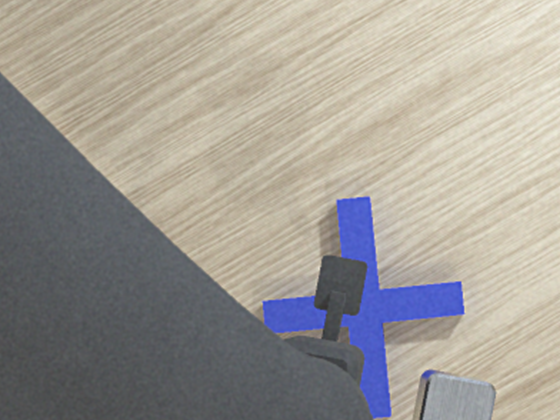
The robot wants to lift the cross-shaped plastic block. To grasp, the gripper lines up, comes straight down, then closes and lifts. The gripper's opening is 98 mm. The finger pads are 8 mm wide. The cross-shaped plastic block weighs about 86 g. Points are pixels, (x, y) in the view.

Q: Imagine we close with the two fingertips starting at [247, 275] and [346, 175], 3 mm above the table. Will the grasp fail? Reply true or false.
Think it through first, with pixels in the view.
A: Way in: clear.
Between the pads: nothing. They close 5 mm to the side of it.
Answer: true
